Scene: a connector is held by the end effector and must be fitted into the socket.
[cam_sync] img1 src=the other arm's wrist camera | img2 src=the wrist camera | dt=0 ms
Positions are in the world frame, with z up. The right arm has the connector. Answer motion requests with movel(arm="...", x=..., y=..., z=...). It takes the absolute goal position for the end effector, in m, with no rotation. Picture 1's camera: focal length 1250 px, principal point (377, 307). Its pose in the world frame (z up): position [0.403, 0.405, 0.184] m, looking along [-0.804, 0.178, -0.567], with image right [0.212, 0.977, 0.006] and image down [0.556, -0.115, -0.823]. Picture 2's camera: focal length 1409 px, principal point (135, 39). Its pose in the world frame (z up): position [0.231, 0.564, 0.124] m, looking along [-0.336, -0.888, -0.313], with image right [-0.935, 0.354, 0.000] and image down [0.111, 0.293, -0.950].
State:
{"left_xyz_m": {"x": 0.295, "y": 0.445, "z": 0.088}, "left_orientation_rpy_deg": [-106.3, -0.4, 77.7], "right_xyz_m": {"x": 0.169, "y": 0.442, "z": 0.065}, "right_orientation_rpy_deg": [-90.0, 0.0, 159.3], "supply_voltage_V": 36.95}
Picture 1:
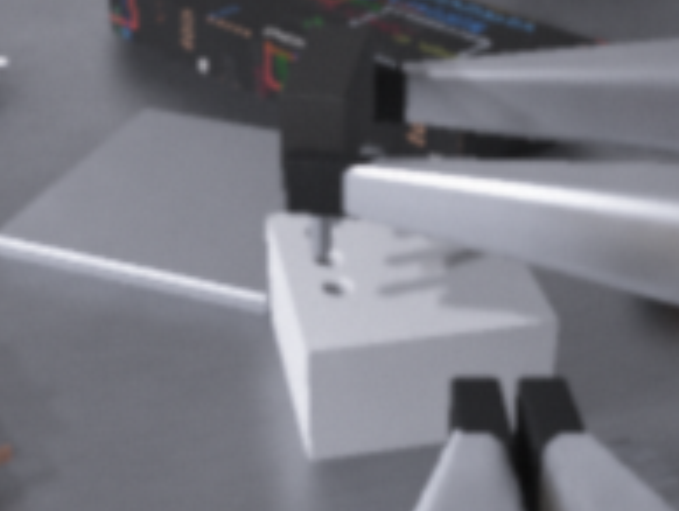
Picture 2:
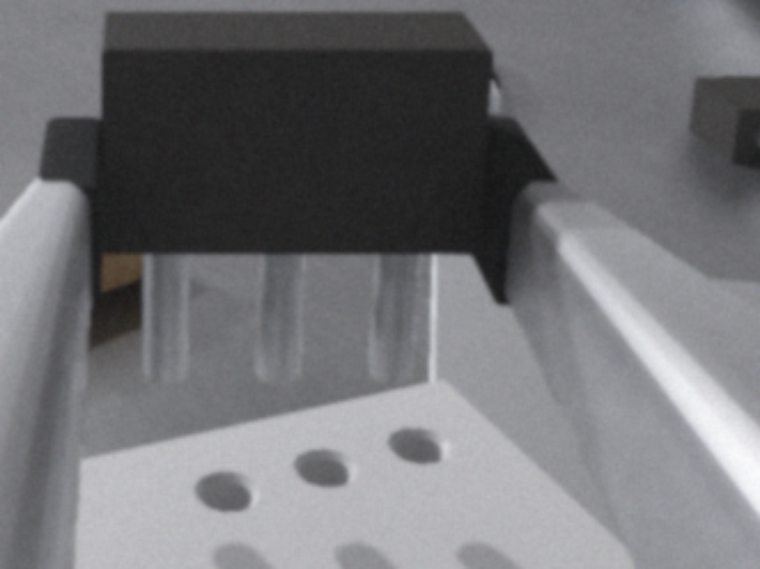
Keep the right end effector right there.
movel(arm="right", x=0.169, y=0.442, z=0.065)
